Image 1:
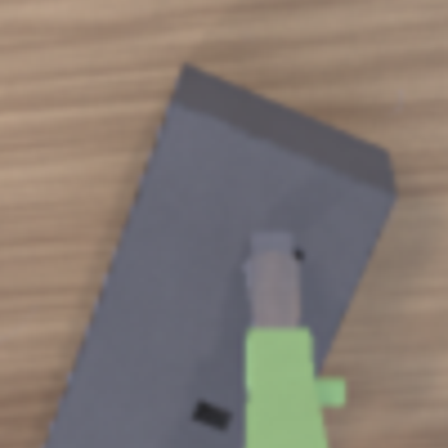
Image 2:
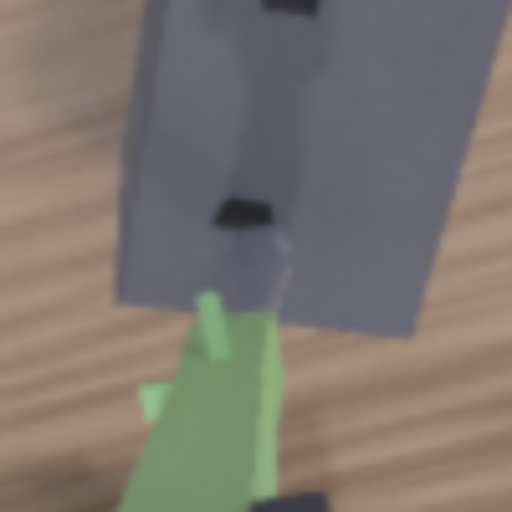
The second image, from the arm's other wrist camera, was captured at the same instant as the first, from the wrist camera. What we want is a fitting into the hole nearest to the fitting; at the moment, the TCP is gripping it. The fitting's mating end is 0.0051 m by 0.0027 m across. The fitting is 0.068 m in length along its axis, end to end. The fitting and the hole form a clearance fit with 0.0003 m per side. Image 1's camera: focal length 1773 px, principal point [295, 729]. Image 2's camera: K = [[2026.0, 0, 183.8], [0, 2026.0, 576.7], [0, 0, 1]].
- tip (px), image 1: [271, 240]
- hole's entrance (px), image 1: [278, 256]
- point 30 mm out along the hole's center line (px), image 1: [275, 335]
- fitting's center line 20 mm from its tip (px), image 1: [276, 333]
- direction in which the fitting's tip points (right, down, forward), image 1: [-0.04, -0.72, 0.69]
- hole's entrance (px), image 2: [245, 215]
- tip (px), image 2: [259, 239]
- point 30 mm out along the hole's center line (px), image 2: [251, 435]
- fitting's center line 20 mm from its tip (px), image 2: [240, 330]
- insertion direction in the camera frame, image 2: [0.00, -0.72, 0.70]
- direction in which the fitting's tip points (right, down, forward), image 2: [0.11, -0.52, 0.85]
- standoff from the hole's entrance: 0.8 mm
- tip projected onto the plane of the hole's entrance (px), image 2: [259, 233]
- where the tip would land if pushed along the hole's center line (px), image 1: [271, 238]
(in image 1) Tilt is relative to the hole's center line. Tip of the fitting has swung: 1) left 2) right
1
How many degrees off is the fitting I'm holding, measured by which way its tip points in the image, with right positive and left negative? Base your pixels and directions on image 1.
-3°
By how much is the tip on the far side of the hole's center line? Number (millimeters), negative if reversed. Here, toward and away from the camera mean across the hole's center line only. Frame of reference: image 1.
-2.2
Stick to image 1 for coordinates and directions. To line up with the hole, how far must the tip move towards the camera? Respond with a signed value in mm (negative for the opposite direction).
-2.2
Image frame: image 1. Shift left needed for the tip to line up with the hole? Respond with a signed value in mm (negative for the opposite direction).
-0.9
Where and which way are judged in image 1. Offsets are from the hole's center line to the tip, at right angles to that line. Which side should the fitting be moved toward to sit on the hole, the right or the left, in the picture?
right
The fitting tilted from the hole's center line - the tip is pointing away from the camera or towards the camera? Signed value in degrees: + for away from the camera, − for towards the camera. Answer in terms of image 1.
-15
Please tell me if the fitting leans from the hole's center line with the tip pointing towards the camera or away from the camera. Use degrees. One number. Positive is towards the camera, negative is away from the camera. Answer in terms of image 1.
+15
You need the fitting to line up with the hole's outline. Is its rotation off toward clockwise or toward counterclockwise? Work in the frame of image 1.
It's off toward counterclockwise.
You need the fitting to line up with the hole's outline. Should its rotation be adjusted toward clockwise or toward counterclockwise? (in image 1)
It should be adjusted toward clockwise.
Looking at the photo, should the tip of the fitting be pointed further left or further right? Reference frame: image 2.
It should be pointed further left.
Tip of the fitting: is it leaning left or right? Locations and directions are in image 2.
Right.
